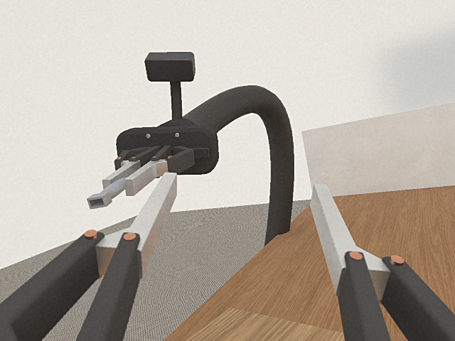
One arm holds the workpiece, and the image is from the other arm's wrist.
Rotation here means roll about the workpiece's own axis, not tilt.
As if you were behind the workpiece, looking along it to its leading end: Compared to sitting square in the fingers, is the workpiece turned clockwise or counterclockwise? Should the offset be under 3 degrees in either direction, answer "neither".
Clockwise
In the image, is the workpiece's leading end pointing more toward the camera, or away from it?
Toward
